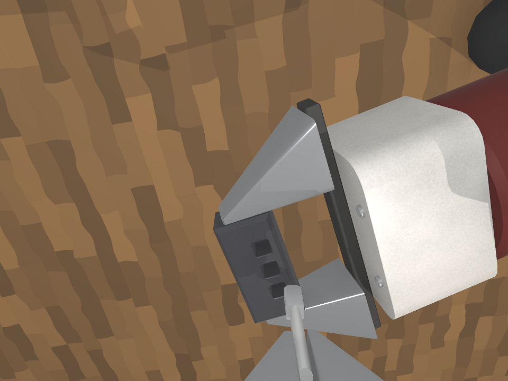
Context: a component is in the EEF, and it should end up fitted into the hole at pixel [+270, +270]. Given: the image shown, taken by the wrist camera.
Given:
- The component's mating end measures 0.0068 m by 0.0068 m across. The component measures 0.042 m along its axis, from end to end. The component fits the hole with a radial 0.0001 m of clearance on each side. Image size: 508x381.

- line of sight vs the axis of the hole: 36 degrees
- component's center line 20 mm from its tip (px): [297, 325]
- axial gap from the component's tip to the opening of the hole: 4 mm
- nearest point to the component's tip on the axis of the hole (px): [271, 276]
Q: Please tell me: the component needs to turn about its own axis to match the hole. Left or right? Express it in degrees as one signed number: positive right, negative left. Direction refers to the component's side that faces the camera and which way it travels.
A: -16
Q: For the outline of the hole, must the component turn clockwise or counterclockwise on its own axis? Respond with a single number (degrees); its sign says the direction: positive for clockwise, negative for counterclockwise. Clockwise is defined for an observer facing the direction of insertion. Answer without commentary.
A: -16
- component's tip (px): [291, 289]
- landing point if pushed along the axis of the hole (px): [290, 282]
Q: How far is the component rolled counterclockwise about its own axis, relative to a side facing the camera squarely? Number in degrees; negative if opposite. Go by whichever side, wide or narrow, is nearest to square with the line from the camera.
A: -6
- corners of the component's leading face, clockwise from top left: [286, 285], [297, 284], [297, 293], [286, 293]
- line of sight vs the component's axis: 39 degrees
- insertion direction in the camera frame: [-0.02, -0.42, 0.91]
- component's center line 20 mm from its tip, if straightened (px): [297, 325]
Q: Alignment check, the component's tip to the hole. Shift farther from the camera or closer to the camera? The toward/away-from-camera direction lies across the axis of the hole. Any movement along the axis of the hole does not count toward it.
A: closer
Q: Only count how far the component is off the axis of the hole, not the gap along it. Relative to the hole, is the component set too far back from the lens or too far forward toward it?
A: Too far back from the lens, 7 mm.
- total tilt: 1 degree
